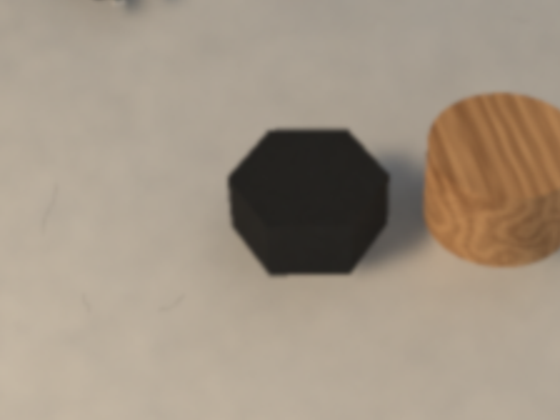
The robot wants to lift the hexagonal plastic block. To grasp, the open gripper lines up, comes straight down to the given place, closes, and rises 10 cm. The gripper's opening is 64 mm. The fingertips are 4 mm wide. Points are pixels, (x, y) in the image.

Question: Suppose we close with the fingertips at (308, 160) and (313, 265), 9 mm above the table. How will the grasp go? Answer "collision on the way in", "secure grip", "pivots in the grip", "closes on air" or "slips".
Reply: secure grip
